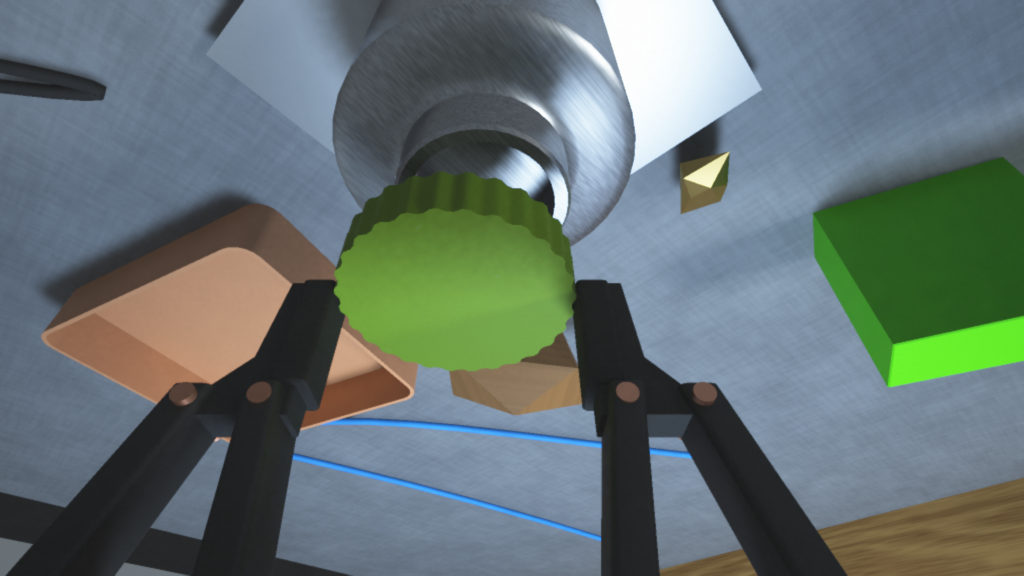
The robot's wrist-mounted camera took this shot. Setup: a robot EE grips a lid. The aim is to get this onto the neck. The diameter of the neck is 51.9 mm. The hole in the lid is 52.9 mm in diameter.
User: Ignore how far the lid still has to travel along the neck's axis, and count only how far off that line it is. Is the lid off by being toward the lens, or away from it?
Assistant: Toward the lens, 0.7 mm.

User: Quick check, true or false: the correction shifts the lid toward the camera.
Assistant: False

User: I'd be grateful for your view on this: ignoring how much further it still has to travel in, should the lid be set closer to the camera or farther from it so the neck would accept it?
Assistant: farther

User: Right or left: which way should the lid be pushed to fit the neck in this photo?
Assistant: It should be pushed to the right.

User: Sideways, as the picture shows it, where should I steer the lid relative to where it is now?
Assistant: Further right

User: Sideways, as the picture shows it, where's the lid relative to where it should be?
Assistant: Too far left
